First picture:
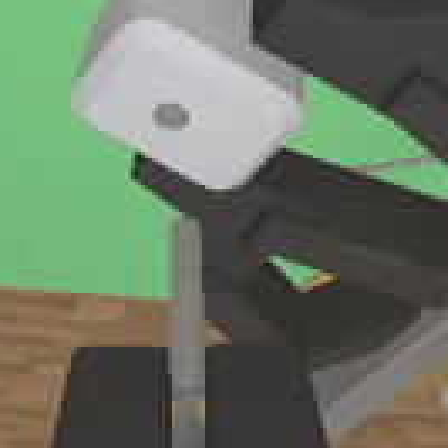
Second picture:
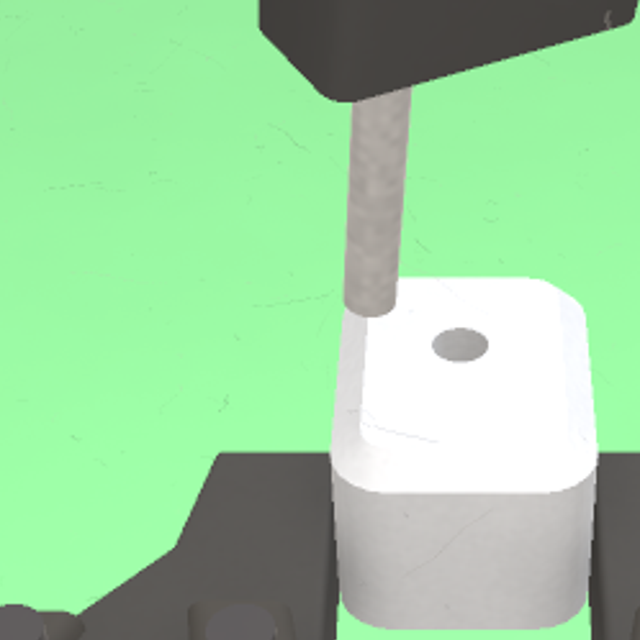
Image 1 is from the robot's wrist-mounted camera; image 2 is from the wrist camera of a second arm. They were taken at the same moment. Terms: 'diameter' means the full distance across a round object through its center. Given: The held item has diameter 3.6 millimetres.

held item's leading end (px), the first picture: (184, 225)
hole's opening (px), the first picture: (170, 116)
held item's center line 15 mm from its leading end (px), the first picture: (186, 327)
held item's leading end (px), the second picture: (369, 303)
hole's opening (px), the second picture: (460, 344)
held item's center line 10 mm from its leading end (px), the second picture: (376, 185)
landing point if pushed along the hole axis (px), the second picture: (373, 403)
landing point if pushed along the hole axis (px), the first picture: (192, 173)
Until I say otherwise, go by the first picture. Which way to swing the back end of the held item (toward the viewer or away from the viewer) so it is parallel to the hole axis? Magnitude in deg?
2 deg away
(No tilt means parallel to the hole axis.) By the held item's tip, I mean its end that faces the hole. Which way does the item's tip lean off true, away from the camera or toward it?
Away
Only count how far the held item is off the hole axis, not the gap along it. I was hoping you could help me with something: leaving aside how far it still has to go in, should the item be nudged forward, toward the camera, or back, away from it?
forward
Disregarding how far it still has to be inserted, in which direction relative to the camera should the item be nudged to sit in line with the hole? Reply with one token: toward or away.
toward
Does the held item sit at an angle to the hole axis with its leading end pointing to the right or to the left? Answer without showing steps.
left
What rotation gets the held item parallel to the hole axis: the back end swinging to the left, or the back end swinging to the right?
left
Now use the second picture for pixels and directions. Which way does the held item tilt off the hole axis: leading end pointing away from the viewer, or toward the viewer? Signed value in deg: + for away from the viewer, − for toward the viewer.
5
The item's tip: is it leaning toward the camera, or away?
away
